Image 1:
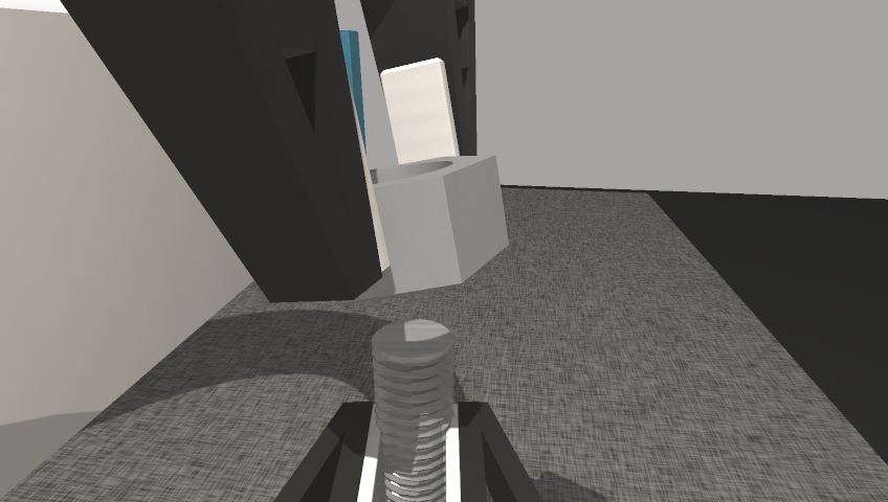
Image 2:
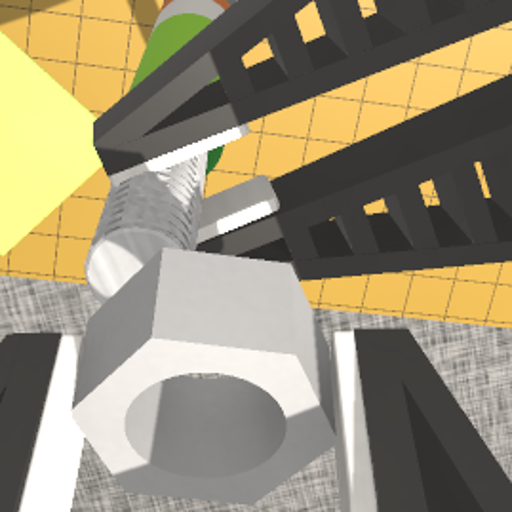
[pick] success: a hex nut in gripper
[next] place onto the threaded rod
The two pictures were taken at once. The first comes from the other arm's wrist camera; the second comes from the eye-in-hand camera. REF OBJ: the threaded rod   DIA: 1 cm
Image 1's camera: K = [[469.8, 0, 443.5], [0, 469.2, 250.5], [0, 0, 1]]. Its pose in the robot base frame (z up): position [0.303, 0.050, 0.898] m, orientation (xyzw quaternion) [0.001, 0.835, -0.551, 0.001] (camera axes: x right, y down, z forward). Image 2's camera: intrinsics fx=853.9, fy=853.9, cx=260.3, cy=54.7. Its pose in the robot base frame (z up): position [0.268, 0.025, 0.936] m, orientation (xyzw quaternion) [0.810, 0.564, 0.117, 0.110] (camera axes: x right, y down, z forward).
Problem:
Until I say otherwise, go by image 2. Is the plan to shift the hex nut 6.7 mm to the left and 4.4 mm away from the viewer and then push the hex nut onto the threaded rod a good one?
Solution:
No. Tilt the hex nut's rear end 2° to the left and 10° toward the viewer, pivoting on its leading end. Then make that move, and slide it straight on.

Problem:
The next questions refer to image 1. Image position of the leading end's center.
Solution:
(410, 264)

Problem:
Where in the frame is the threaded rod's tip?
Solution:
(412, 336)

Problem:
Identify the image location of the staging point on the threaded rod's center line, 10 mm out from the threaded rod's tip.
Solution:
(410, 257)

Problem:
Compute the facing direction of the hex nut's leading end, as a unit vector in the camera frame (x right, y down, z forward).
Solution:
[0.18, 0.95, 0.27]

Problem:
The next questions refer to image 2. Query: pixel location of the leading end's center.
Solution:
(210, 330)

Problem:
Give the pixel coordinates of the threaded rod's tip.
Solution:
(137, 275)

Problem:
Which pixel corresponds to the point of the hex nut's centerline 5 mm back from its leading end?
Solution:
(207, 384)

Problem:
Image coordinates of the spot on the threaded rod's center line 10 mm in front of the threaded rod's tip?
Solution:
(120, 347)

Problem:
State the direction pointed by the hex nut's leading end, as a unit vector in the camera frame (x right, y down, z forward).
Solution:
[-0.01, -0.50, 0.87]

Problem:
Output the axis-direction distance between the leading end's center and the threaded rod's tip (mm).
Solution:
12.2 mm

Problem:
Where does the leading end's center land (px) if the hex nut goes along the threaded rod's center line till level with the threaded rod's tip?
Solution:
(217, 244)

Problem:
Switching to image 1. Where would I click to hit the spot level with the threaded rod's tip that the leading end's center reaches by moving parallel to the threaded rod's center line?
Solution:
(413, 376)
